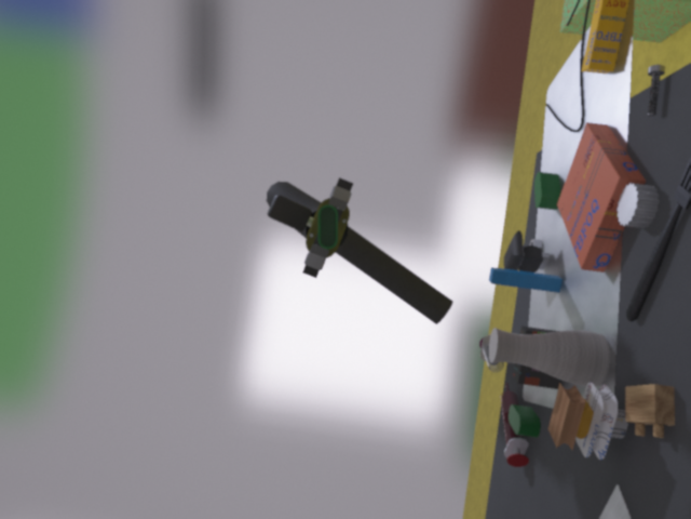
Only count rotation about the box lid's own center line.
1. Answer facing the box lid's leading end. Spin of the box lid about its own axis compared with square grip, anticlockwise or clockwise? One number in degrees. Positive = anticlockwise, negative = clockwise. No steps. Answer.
21

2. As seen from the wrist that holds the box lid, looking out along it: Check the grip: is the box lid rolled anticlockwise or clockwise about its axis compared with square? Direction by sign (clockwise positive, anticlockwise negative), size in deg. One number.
21

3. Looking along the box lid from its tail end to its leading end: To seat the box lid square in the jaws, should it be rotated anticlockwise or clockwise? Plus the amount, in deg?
anticlockwise, 21°

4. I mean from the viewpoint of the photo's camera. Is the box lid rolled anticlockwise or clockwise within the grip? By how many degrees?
anticlockwise, 21°
